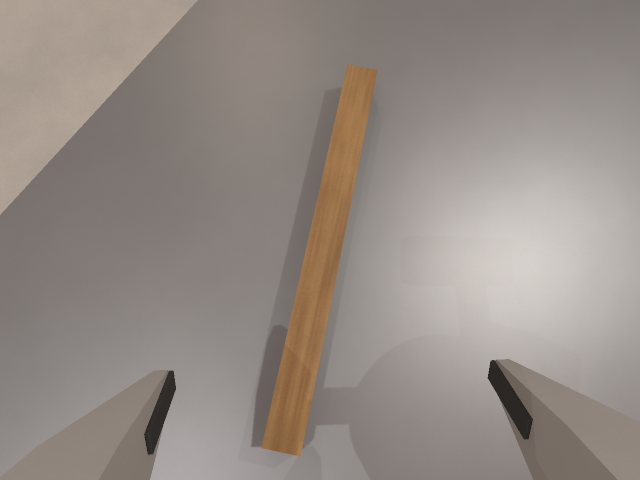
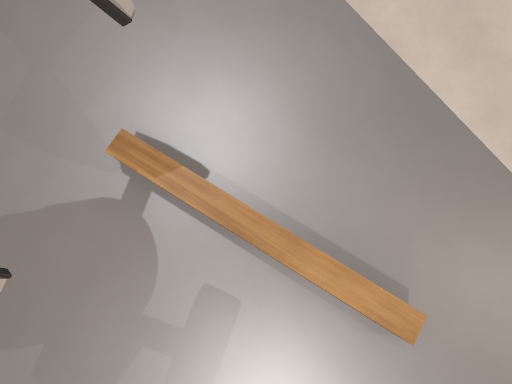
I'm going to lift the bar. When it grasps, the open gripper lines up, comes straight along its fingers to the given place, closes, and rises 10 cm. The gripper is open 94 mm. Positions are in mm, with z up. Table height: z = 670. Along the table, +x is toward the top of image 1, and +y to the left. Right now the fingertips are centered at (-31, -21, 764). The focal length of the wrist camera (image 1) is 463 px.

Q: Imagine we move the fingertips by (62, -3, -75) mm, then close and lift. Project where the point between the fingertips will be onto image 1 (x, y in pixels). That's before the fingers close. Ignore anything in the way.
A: (328, 249)

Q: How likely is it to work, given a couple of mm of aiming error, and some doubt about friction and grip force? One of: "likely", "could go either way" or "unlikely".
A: could go either way
